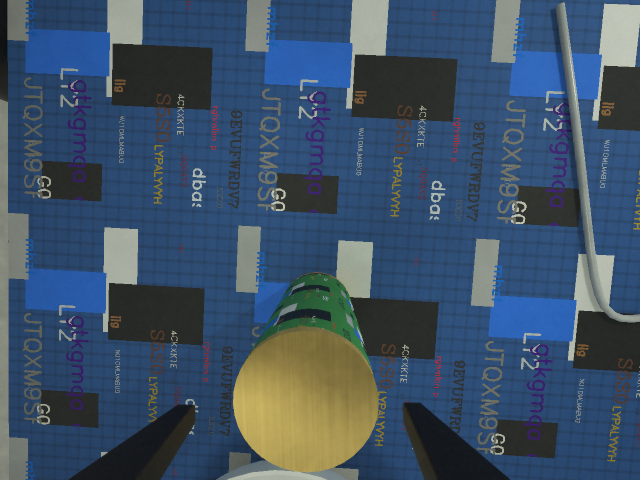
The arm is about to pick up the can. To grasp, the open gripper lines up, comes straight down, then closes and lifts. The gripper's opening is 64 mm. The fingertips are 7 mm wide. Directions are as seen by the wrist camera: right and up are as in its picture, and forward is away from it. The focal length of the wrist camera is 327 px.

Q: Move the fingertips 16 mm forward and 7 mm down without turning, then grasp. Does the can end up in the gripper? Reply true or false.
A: false

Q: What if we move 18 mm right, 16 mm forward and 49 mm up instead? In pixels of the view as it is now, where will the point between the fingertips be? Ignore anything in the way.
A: (352, 250)

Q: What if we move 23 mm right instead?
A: (374, 411)
